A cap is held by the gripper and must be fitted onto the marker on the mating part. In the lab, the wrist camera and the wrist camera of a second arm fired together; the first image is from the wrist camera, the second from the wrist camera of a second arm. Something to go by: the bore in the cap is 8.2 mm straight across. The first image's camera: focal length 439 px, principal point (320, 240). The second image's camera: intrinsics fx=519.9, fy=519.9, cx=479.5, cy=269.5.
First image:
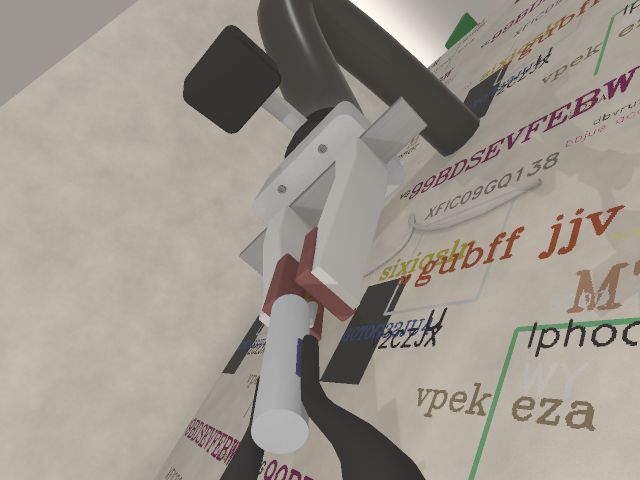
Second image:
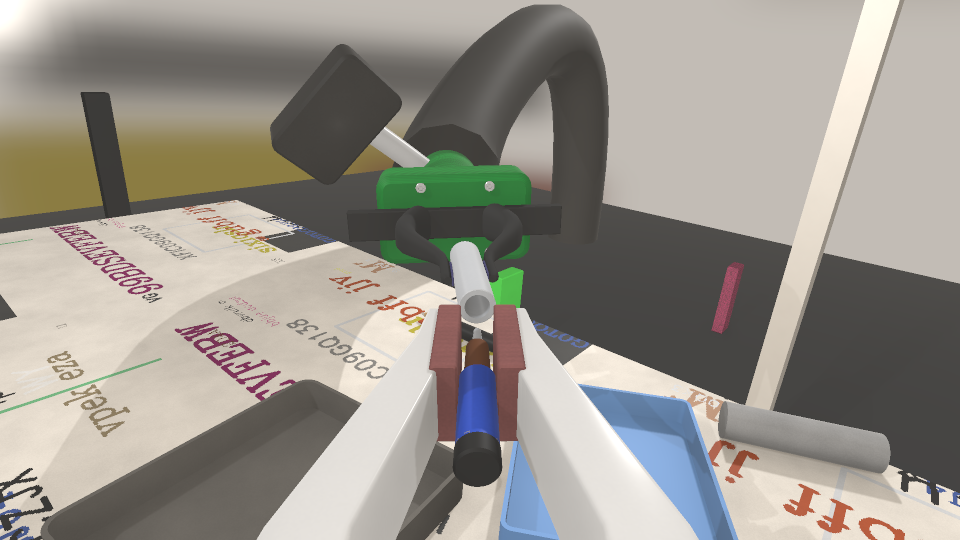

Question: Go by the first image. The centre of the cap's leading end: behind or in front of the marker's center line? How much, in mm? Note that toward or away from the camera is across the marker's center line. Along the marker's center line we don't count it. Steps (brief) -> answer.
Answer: The first image: leading end at (290, 310), marker at (310, 325)
The second image: leading end at (477, 306), marker at (477, 331)
Let g be the gap along the axis, d the offset away from the first image's camera, and s the offset to the right in the first image
s ≈ -6.9 mm
In the first image it looks -3.6 mm out along the axis: 0.59 g + 0.81 d + 0.03 s = -3.6
In the second image it looks 7.7 mm out along the axis: 0.47 g - 0.51 d - 0.72 s = 7.7
Solving: g = 0.7 mm, d = -4.7 mm
Answer: in front, 4.7 mm

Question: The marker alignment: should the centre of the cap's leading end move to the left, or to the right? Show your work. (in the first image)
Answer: Leading end at (290, 310), marker at (310, 325)
Gap along the axis ≈ 0.7 mm
Pushed straight on, it lands at (291, 309)
Its miss has a component of 21.4 px to the left
Scale that way ≈ 3.11 px/mm
Offset = 21.4 / 3.11 = 6.9 mm
Answer: right

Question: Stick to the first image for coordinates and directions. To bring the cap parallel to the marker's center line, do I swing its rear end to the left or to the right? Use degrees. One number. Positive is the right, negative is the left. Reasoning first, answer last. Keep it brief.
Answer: Leading end at (290, 310)
50 mm back along its center line: (279, 431)
If it were straight, that would be at (262, 443)
The difference has a component of 15.5 px to the right
At about 4.71 px/mm, that's 15.5 / 4.71 = 3.3 mm
Its rear end leans asin(3.3 / 50) = 4° that way, so its leading end points to the left
Answer: -4

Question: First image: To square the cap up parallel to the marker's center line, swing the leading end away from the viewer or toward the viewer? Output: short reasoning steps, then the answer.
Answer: If it were straight, the cap would be seen about 35° from end-on
It's seen about 30° from end-on
Its rear end leans 35 - 30 = 5° toward the viewer, so its leading end points away from the viewer
Answer: toward

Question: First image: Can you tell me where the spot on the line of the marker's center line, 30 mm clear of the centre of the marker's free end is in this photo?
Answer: (300, 393)

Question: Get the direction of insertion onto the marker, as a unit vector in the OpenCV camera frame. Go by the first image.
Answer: [0.06, -0.42, 0.90]

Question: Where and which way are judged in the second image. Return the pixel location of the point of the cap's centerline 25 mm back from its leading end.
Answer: (470, 277)

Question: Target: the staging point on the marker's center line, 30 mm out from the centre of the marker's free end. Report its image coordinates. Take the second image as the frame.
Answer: (477, 293)

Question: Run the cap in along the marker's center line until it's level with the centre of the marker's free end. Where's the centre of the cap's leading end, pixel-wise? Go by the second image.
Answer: (477, 307)

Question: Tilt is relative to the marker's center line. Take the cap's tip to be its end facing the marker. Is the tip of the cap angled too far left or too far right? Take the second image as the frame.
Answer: Too far right

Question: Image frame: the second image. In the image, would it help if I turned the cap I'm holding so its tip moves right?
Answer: No
